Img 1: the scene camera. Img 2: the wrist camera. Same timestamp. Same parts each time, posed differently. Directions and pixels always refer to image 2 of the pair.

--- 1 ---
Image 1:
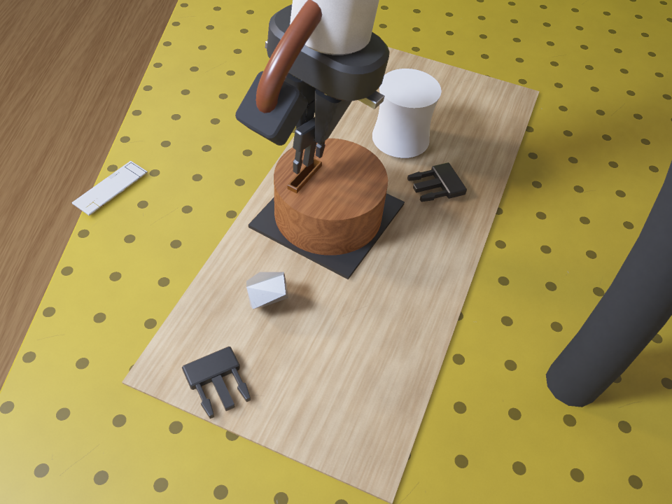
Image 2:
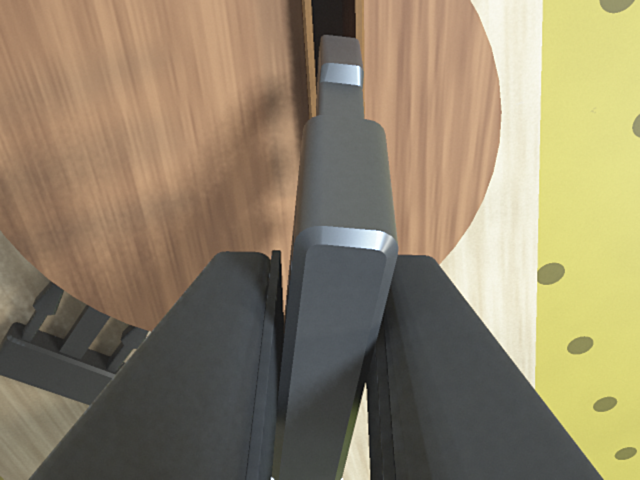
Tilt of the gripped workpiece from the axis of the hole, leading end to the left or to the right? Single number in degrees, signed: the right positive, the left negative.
5
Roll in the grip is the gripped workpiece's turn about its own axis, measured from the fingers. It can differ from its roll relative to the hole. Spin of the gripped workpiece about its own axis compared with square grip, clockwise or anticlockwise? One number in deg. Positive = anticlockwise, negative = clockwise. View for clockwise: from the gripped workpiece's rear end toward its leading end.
-5
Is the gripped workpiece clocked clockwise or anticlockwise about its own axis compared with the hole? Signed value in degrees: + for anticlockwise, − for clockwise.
-9
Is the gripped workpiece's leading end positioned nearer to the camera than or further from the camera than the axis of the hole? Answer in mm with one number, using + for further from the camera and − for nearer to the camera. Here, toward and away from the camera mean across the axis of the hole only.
-0.5
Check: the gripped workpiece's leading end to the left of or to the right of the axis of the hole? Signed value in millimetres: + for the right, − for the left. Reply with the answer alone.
-2.4
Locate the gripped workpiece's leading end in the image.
[327, 137]
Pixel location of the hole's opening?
[336, 102]
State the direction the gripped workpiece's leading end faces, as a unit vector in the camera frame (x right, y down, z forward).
[0.01, -0.65, 0.76]

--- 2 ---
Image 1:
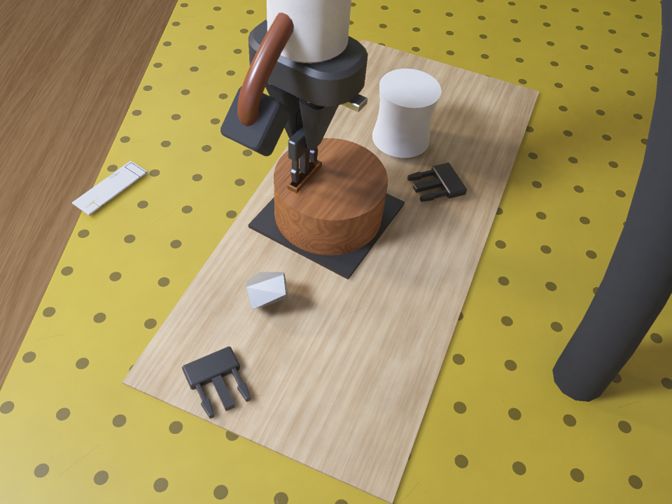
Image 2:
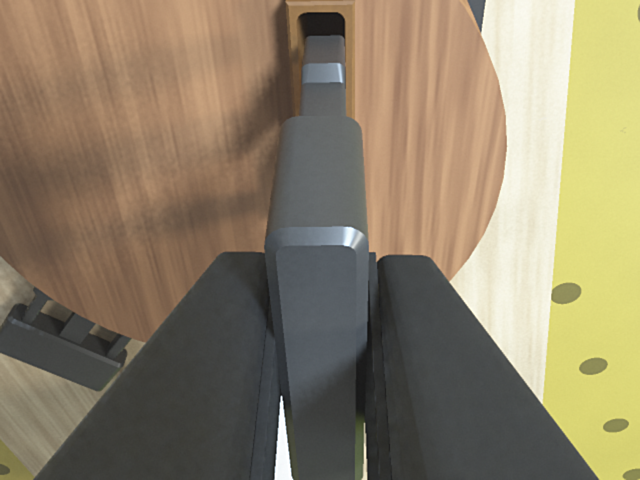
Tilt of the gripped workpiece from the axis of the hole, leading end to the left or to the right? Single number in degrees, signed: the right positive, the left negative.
0
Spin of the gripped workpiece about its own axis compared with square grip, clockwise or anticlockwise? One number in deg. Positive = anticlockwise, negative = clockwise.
2
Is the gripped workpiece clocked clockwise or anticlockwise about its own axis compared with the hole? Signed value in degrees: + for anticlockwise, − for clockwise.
0
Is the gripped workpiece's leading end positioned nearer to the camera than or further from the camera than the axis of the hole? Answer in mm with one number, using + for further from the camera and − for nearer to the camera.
-0.3
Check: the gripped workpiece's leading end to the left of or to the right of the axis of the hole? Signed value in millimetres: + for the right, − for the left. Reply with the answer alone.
0.5
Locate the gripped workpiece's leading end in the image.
[327, 137]
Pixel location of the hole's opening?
[324, 130]
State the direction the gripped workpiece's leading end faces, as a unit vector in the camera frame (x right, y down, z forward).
[0.01, -0.65, 0.76]

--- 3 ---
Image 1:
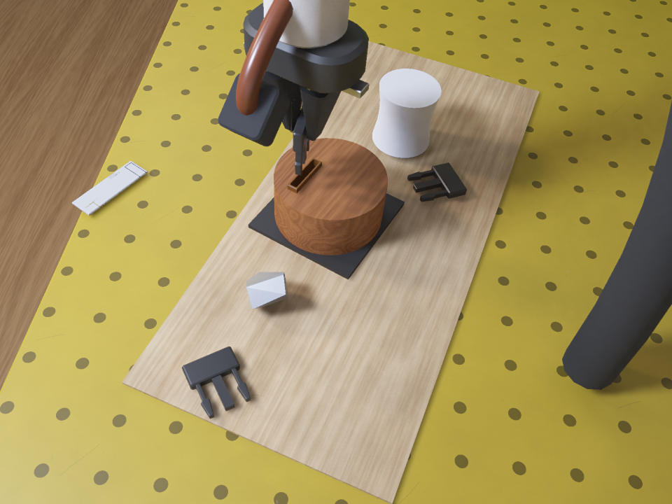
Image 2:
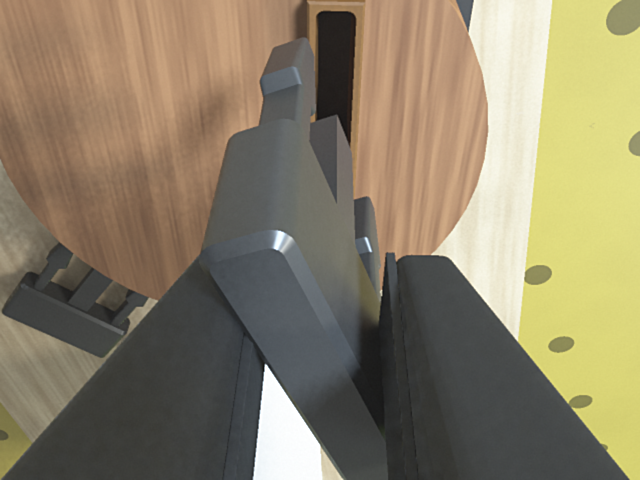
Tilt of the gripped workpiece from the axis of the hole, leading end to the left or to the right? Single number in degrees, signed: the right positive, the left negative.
0
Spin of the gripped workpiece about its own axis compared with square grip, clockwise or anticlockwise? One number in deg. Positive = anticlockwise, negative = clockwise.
21
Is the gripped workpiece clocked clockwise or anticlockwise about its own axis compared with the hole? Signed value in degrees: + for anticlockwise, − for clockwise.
21
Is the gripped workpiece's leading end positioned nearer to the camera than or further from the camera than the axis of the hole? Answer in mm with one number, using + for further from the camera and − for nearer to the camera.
-6.4
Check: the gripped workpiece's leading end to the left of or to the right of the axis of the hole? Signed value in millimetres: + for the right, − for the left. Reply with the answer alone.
-0.9
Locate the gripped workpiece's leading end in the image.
[327, 137]
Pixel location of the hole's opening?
[333, 111]
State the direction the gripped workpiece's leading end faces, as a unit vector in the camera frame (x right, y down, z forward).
[0.01, -0.65, 0.76]

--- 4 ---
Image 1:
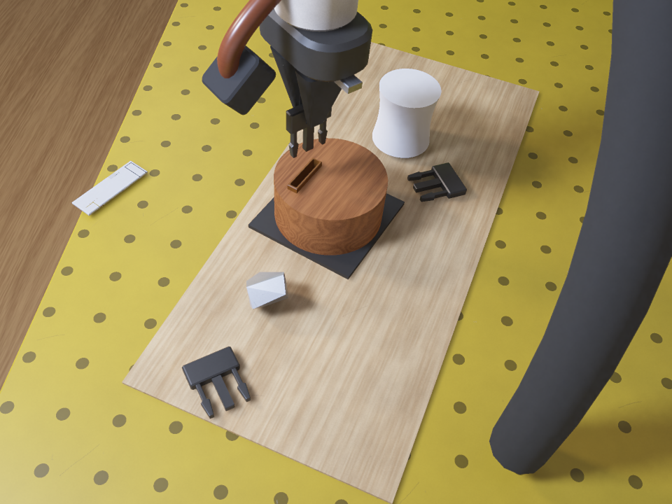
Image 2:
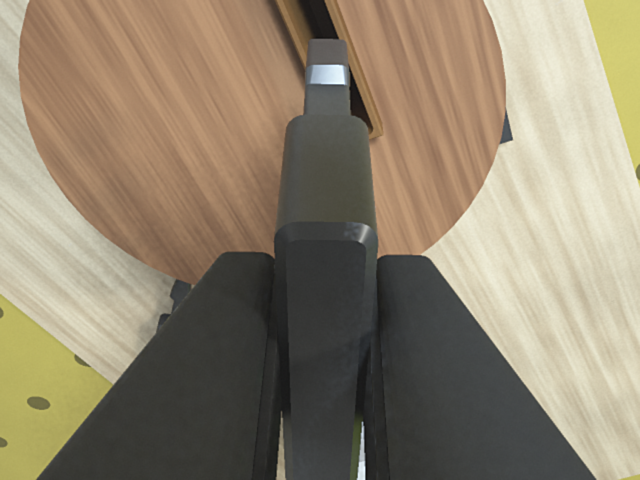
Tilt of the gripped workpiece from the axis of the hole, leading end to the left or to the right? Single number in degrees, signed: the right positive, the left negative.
0
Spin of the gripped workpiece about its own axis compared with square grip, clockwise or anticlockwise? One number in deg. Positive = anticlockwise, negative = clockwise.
0
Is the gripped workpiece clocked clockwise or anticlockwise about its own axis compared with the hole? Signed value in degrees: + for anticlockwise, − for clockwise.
-22
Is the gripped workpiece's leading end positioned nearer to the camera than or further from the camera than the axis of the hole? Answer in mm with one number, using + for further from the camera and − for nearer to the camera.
2.2
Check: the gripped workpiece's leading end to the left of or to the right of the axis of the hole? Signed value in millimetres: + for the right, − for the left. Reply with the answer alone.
0.1
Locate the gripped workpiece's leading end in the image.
[325, 141]
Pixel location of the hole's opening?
[325, 55]
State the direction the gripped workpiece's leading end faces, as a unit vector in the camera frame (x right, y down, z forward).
[0.00, -0.63, 0.77]

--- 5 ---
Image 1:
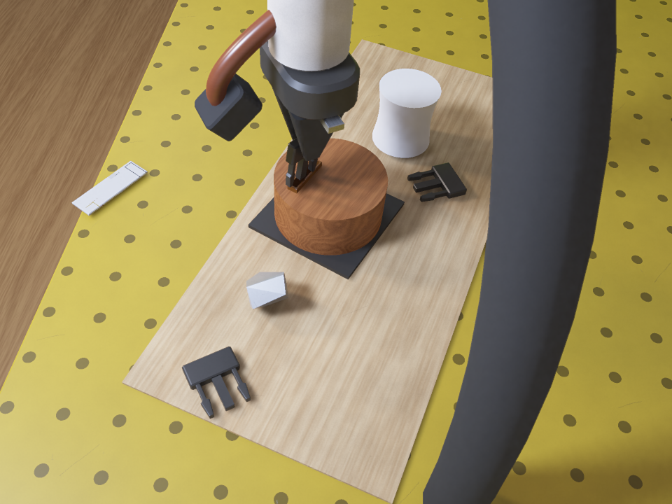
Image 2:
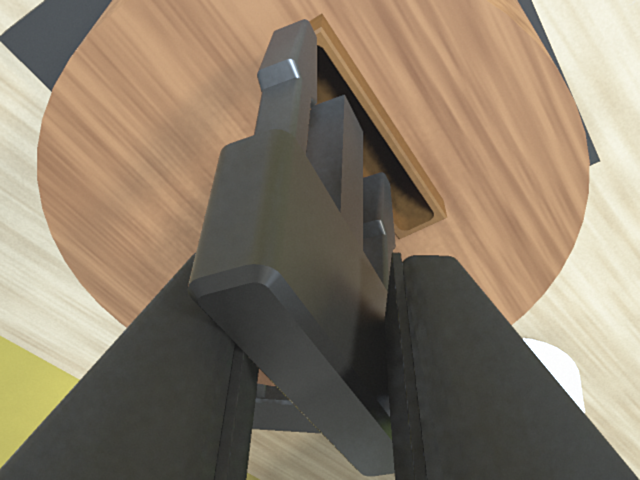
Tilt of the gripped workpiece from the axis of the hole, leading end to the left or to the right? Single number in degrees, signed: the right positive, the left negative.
2
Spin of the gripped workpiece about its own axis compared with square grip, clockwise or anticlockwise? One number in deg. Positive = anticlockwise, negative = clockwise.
25
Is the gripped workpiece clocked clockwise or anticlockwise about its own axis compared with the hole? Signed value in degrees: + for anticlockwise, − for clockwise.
-9
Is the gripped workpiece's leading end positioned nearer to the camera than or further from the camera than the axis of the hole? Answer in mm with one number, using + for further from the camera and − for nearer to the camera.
-6.6
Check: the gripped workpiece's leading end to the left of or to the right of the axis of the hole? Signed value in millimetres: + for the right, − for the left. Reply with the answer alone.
-4.0
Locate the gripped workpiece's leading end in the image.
[337, 117]
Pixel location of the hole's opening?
[365, 147]
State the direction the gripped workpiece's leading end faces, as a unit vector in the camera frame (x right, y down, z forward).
[0.03, -0.73, 0.68]
